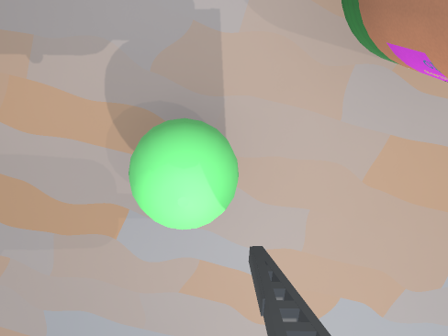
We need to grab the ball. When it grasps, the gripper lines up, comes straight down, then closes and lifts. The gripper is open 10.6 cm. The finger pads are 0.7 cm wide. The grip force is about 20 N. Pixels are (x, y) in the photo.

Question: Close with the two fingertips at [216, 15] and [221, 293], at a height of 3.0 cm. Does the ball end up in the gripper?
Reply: No
